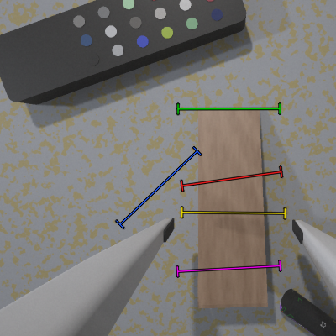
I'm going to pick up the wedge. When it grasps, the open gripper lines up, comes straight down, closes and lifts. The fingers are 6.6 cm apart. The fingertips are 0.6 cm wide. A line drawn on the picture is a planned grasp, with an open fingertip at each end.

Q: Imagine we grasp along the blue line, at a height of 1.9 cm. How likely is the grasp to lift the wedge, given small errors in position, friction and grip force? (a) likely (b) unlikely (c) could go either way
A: b
